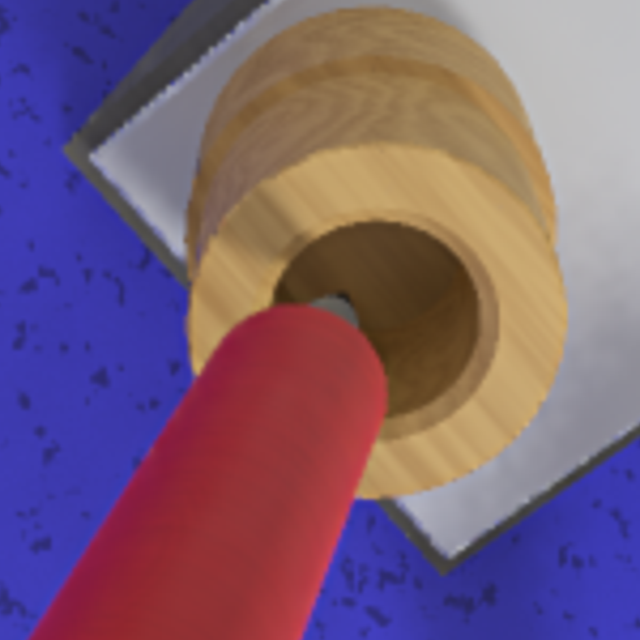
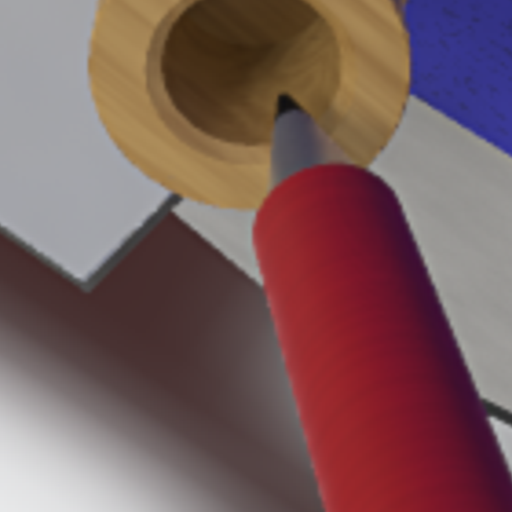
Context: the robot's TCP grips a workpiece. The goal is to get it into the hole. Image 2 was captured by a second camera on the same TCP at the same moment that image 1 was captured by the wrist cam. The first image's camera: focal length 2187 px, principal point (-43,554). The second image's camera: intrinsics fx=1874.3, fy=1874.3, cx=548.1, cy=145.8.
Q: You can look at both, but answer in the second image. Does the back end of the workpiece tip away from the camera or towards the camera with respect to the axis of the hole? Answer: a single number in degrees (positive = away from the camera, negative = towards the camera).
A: +1
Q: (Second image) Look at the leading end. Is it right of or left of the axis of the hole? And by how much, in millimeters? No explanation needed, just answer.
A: 4 mm right
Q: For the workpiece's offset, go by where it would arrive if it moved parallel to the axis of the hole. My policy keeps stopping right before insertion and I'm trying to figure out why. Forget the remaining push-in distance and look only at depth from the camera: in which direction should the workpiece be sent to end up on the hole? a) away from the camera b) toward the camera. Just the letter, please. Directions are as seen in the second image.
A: b
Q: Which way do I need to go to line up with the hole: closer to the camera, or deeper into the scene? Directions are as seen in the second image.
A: Closer to the camera.
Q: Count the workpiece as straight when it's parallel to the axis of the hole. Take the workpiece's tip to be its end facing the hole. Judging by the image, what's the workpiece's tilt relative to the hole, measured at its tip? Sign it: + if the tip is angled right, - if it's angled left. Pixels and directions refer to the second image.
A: -8°
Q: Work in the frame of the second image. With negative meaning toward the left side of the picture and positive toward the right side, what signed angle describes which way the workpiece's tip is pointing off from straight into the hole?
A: -8°
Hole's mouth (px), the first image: (373,327)
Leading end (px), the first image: (341,299)
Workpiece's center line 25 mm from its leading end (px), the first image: (305,371)
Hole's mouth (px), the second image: (252,73)
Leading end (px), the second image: (283,99)
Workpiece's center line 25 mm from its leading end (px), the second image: (318,199)
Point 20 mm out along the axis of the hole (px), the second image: (251,149)
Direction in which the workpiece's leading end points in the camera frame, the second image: [-0.27, -0.48, 0.83]
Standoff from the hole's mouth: 1 mm
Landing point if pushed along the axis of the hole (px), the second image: (283,94)
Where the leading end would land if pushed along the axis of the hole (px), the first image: (341,296)
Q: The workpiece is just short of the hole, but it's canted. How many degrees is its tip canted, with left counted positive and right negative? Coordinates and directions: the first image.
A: -8°
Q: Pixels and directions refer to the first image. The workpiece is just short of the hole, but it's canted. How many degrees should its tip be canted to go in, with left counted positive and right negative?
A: +8°
